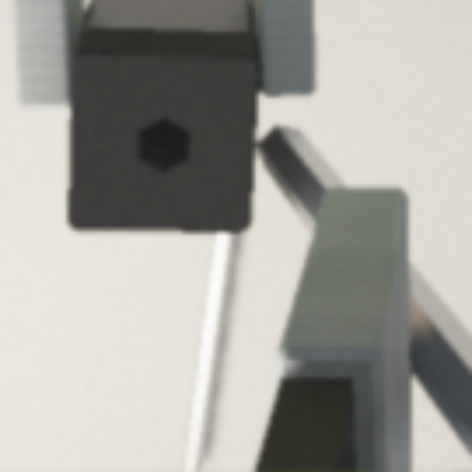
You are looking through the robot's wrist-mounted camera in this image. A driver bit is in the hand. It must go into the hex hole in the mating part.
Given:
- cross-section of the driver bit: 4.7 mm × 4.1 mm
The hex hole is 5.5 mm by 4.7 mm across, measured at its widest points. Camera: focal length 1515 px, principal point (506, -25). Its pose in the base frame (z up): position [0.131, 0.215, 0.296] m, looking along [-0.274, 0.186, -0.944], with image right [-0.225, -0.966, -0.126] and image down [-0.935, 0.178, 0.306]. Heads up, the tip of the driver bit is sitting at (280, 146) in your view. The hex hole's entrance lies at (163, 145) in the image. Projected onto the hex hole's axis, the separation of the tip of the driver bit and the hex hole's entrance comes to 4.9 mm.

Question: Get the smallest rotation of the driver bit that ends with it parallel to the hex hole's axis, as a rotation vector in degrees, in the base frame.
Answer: [-12, 3, 1]

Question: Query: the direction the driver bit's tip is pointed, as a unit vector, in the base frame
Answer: [0.05, 0.50, -0.87]

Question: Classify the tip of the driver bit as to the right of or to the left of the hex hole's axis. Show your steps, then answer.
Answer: Tip at (280, 146), hex hole at (163, 145)
Gap along the axis ≈ 4.9 mm
Pushed straight in, it lands at (277, 128)
Its miss has a component of 114.5 px right
Scale that way ≈ 10.84 px/mm
Offset = 114.5 / 10.84 = 10.6 mm
=> right

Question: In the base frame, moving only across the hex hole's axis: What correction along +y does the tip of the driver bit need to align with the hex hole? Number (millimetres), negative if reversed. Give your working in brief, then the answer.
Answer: Move right ≈ -10.6 mm, along [-0.26, -0.92, -0.30]
Move to the far side ≈ 1.3 mm, along [-0.97, 0.25, 0.08]
y: -10.6 × -0.92 + 1.3 × 0.25 = 10.1 mm
=> +10.1

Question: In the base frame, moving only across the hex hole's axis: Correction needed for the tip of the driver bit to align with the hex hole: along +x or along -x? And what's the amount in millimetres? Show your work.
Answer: Move right ≈ -10.6 mm, along [-0.26, -0.92, -0.30]
Move to the far side ≈ 1.3 mm, along [-0.97, 0.25, 0.08]
x: -10.6 × -0.26 + 1.3 × -0.97 = 1.5 mm
=> 1.5 mm +x

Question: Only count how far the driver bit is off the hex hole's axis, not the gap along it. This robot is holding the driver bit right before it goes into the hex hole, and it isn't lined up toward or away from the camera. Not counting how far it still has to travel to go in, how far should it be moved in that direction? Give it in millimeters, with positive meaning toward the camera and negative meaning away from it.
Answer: -1.3 mm

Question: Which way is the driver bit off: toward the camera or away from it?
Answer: Toward the camera, 1.3 mm.

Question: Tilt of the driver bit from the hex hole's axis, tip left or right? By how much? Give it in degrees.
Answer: 12° left

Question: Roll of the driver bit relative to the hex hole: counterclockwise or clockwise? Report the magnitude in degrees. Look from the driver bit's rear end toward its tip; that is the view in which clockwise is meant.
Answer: 17° counterclockwise
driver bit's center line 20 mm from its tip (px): (342, 227)
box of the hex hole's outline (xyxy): [137, 119, 190, 171]
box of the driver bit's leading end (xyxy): [256, 123, 303, 168]
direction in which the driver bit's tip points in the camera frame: [-0.38, -0.22, 0.90]
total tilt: 12°
